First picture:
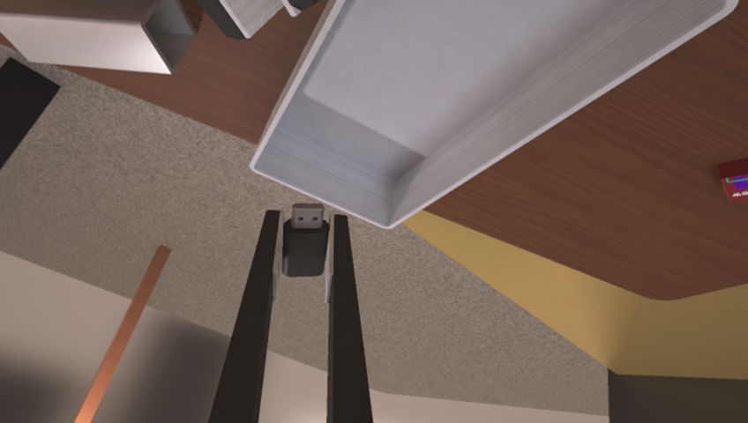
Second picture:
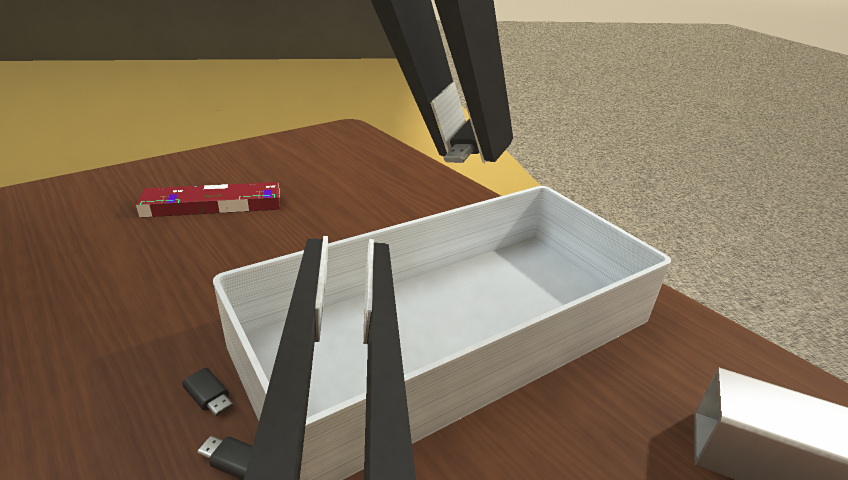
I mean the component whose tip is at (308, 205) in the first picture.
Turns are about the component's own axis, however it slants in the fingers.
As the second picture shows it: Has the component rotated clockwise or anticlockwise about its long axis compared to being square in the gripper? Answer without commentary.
anticlockwise
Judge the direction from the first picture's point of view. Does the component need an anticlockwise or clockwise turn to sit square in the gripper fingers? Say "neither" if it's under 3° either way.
clockwise
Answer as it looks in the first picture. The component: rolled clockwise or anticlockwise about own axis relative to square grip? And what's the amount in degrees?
anticlockwise, 6°
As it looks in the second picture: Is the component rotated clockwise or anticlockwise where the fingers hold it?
anticlockwise
